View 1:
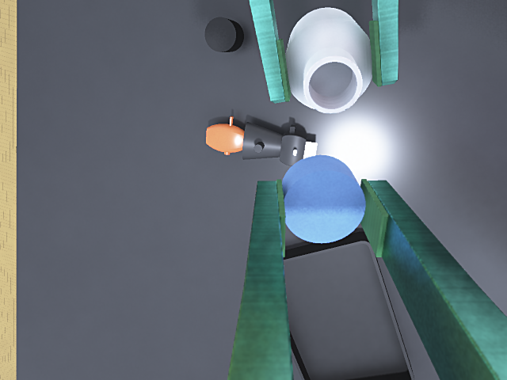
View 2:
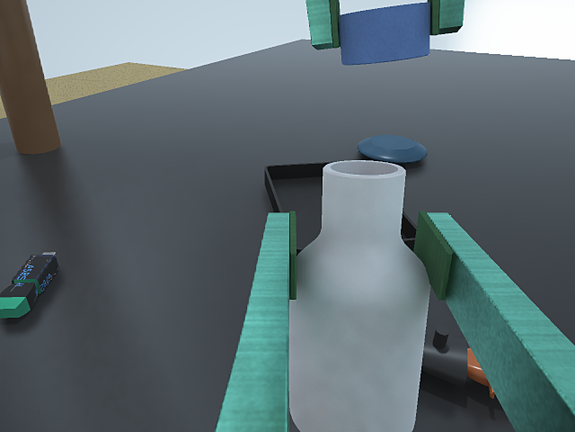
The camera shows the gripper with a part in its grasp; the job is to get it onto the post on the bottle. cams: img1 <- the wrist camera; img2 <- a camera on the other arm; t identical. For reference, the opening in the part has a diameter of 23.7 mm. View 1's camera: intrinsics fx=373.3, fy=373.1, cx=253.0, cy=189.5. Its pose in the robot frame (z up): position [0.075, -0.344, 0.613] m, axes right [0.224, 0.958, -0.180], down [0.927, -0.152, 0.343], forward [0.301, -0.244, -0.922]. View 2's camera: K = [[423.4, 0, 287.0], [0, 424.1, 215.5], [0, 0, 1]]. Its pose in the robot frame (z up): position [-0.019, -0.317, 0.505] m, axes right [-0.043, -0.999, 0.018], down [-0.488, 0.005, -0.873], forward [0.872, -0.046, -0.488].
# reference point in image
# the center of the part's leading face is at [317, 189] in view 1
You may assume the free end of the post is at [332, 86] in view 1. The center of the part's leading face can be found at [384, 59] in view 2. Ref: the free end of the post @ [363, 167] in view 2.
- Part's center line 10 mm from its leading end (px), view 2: [383, 25]
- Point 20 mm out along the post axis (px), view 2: [367, 92]

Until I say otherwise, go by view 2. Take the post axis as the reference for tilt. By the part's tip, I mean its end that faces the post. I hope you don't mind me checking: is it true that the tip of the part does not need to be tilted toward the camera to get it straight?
No
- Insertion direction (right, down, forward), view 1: [0.12, -0.51, 0.85]
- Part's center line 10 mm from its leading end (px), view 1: [321, 202]

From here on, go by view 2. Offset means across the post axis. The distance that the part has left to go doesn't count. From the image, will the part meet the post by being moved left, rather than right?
Yes

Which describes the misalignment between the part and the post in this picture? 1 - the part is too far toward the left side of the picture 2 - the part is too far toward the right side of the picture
2
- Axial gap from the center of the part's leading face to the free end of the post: 29.1 mm
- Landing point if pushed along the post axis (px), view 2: [378, 150]

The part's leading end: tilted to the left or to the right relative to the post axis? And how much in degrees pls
Right, 6 deg

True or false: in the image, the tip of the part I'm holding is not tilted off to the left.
True
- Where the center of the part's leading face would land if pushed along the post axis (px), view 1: [316, 155]

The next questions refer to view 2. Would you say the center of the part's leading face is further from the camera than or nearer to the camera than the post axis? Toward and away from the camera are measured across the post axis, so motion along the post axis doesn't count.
Further

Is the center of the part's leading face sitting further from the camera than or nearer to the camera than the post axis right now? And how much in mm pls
Further, 30.0 mm
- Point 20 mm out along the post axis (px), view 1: [336, 102]
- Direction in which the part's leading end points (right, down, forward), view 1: [0.02, -0.43, 0.90]

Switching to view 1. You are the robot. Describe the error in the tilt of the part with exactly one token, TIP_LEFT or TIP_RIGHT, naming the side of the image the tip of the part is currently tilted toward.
TIP_LEFT

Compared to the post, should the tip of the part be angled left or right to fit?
Right.
